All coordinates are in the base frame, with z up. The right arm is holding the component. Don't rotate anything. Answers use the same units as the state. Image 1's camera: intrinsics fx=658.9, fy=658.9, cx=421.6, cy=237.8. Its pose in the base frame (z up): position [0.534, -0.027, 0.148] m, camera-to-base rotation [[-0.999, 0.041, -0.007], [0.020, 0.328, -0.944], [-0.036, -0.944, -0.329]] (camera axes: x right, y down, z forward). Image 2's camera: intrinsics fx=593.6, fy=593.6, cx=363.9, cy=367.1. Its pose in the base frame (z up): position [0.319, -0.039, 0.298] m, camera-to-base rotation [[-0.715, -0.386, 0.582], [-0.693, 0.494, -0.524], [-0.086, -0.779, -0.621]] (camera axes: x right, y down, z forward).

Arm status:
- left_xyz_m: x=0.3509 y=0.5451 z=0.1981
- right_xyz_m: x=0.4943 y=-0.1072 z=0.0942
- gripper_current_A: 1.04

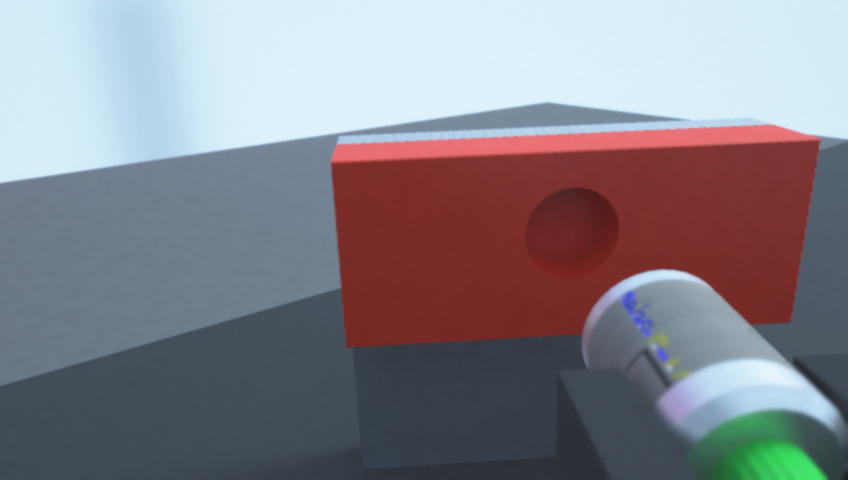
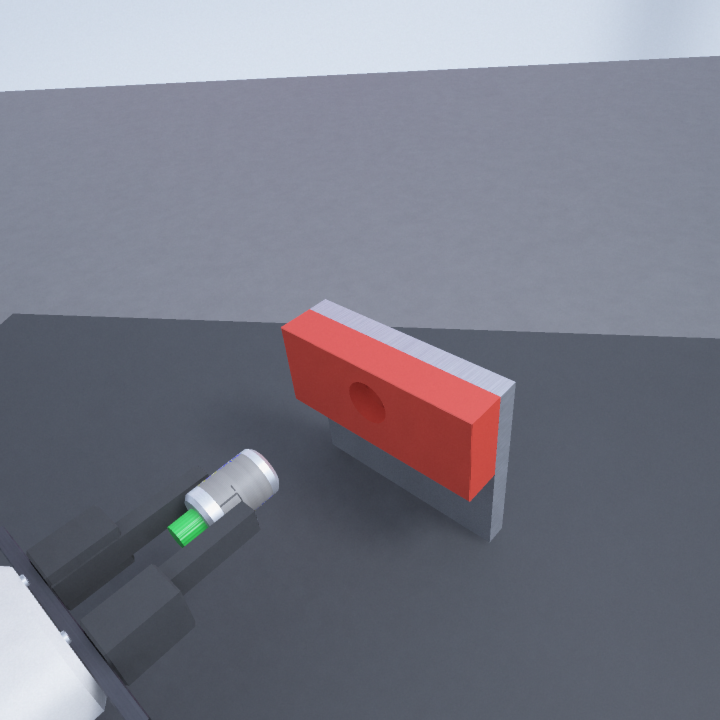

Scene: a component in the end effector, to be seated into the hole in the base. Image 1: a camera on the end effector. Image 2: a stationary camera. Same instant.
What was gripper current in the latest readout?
1.04 A

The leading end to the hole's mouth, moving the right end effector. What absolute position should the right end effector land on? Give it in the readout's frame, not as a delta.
x=0.4919 y=-0.1733 z=0.0893

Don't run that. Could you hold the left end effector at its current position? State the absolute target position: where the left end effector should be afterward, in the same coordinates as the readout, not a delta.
x=0.3509 y=0.5451 z=0.1981
